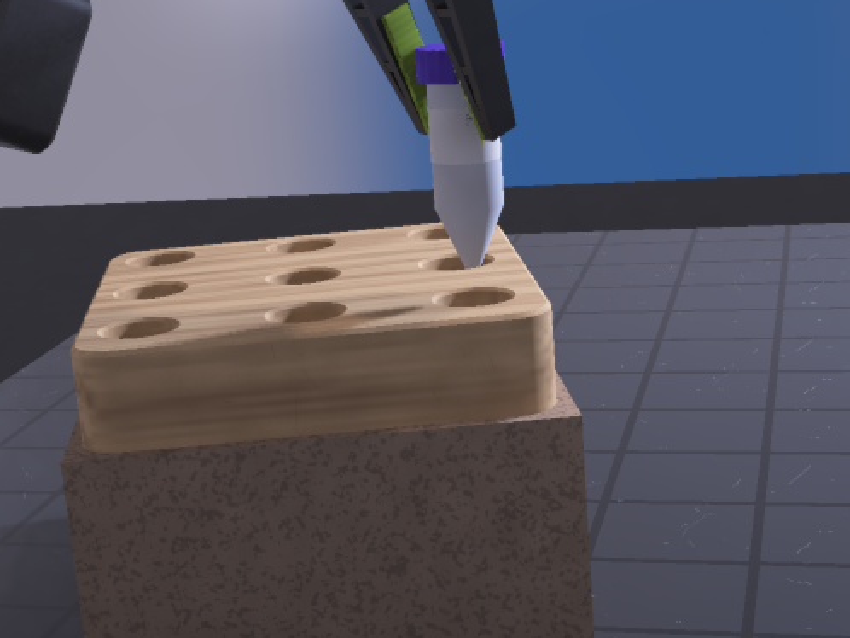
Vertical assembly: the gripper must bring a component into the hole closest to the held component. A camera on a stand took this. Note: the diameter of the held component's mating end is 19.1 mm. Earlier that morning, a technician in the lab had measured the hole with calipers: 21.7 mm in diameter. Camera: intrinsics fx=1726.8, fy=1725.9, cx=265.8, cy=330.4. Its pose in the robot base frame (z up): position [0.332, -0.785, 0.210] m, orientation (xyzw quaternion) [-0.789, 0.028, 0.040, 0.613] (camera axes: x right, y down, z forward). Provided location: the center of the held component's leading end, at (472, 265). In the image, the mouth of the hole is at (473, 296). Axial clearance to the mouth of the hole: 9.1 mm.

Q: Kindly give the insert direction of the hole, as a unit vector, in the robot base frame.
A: [0.00, 0.00, -1.00]
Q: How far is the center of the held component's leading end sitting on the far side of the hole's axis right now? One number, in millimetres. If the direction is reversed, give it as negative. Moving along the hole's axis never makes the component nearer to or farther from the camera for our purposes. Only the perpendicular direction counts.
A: -1
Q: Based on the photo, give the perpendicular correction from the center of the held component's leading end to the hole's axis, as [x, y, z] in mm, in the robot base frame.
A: [-0.3, 0.8, 0.0]
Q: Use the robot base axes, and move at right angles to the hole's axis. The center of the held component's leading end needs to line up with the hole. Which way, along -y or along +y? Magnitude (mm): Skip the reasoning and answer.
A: 1 mm +y
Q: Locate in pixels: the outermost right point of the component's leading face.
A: (481, 264)
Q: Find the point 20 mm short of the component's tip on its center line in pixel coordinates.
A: (468, 194)
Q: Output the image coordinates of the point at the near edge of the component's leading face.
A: (472, 267)
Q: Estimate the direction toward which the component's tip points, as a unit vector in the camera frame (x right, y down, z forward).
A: [0.09, 0.96, 0.25]
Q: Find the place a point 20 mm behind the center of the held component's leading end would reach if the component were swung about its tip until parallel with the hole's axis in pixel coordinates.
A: (467, 194)
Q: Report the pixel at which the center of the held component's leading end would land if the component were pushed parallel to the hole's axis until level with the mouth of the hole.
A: (474, 297)
